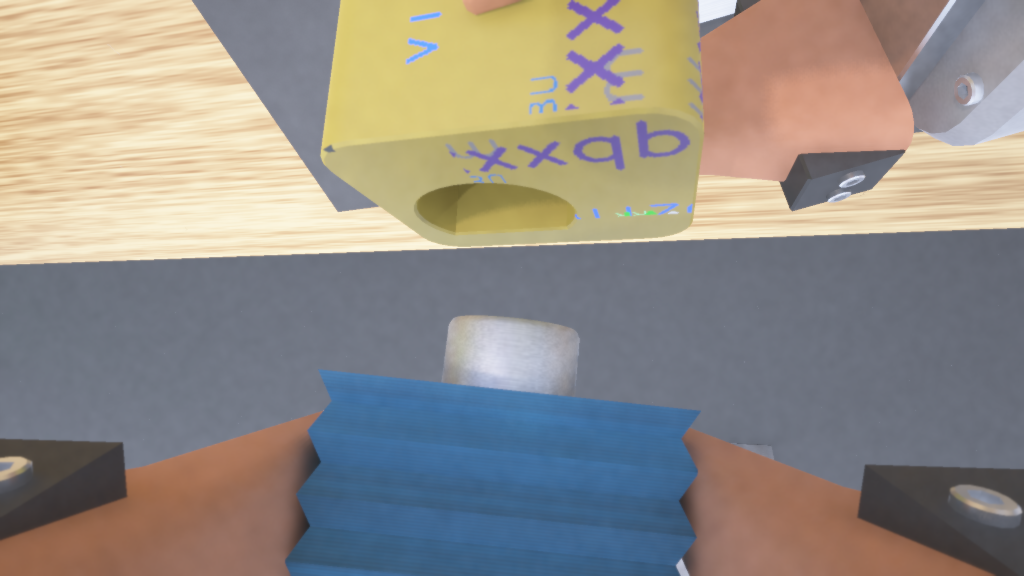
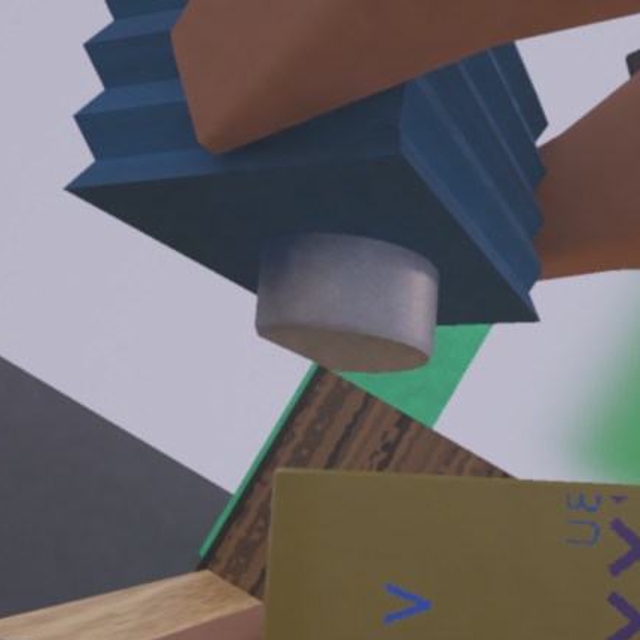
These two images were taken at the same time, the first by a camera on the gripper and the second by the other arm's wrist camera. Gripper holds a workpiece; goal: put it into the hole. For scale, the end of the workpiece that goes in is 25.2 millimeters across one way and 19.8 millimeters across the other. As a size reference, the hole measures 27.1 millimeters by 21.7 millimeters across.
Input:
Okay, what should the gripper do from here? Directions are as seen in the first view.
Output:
Swing the workpiece's back end 4° to the right, pivoting on its tip. Twist it 17° anticlockwise, as seen from its back end. Shift the workpiece 4 mm to the left and 15 mm toward the viewer. Then slide it straight in.

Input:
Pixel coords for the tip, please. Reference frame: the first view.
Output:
(514, 326)

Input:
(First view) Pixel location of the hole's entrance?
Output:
(496, 216)

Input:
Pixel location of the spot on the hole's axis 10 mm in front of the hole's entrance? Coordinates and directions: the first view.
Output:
(493, 272)

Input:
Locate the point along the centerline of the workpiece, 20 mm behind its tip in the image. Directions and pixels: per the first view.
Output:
(503, 433)

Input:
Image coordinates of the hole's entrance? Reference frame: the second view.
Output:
(449, 480)

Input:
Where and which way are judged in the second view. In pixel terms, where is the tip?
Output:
(342, 353)

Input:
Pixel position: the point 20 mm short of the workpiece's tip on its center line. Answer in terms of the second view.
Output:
(352, 216)

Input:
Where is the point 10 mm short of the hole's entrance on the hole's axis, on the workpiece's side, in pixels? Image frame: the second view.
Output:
(453, 407)

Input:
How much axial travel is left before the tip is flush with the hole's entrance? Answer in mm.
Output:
17 mm

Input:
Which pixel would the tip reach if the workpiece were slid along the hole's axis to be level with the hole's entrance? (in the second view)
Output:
(333, 474)

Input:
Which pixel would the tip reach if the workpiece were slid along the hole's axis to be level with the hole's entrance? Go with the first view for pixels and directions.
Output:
(517, 244)
